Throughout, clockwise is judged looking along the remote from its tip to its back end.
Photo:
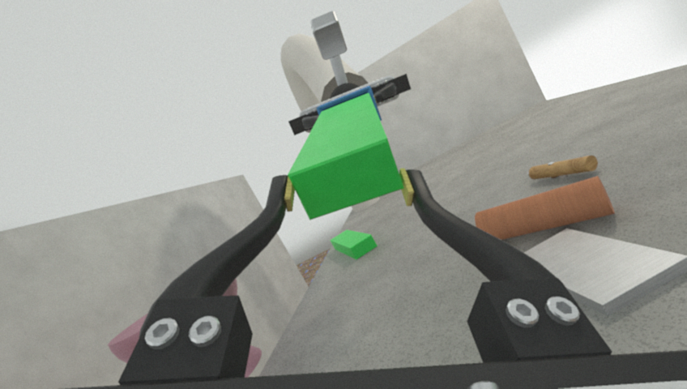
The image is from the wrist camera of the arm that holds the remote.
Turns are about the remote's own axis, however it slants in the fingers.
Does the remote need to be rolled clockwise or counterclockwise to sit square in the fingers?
Counterclockwise
